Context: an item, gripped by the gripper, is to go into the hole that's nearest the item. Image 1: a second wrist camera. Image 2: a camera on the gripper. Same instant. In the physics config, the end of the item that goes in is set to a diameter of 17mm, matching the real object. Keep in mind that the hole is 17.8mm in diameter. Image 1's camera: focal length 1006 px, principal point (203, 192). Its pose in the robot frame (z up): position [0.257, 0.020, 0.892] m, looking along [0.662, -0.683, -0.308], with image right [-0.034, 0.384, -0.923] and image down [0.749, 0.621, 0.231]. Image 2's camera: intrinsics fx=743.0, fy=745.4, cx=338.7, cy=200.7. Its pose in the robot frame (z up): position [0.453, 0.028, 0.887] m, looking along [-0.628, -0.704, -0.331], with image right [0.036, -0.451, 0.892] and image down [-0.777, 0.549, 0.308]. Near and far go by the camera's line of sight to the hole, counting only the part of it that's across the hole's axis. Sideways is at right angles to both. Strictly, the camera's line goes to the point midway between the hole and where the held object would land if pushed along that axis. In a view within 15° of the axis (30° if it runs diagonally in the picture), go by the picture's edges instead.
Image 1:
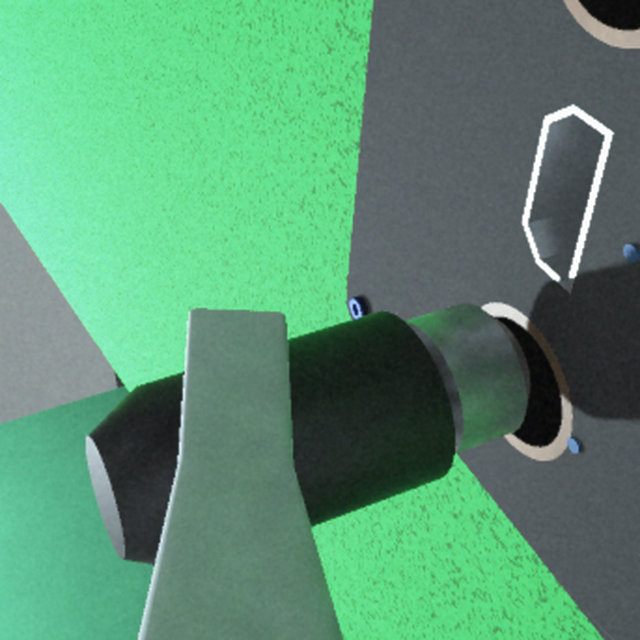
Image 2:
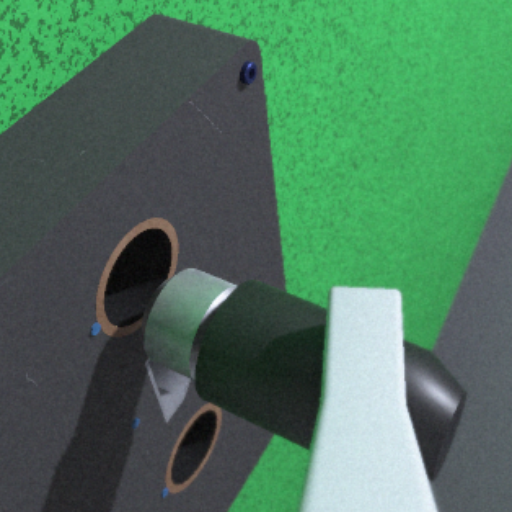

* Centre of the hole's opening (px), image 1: (516, 381)
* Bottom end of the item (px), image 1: (499, 362)
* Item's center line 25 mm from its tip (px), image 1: (325, 421)
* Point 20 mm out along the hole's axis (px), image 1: (385, 426)
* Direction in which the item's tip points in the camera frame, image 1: [0.92, -0.23, 0.31]
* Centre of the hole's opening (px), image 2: (139, 277)
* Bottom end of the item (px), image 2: (163, 309)
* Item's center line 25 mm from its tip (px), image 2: (289, 364)
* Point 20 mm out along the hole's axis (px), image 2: (239, 320)
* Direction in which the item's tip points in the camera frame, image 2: [-0.89, -0.31, 0.33]
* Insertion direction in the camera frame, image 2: [-0.89, -0.31, 0.33]
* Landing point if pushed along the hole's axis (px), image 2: (144, 300)
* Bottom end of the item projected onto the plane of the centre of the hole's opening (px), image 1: (527, 353)
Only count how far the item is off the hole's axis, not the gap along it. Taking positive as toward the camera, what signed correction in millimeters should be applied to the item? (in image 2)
+4.7 mm
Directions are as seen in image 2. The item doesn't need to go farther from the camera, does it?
No, it doesn't.
